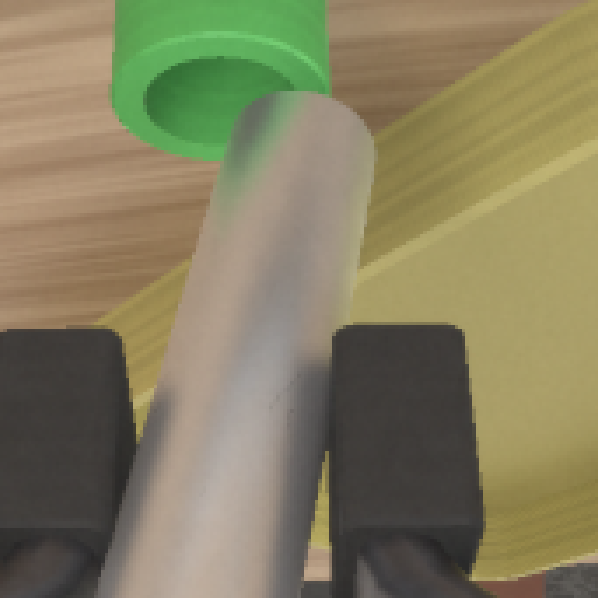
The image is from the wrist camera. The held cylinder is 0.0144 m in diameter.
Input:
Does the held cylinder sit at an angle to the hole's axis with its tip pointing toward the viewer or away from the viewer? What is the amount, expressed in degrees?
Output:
Away, 18 deg
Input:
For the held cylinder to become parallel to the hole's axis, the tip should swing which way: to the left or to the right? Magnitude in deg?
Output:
Left, 10 deg
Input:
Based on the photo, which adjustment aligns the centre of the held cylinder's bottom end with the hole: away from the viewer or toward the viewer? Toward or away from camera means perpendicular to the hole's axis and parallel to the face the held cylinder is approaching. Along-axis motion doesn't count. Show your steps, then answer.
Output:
Tip at x=304, y=138, hole at x=220, y=103
Gap along the axis ≈ 2.8 mm
Pushed straight in, it lands at x=304, y=115
Its miss has a component of 12.9 px away from the viewer
Scale that way ≈ 5.78 px/mm
Offset = 12.9 / 5.78 = 2.2 mm
Answer: Toward
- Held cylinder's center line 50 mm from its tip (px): x=208, y=553
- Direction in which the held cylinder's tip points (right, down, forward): [0.19, -0.77, 0.61]
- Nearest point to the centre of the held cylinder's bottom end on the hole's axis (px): x=220, y=126
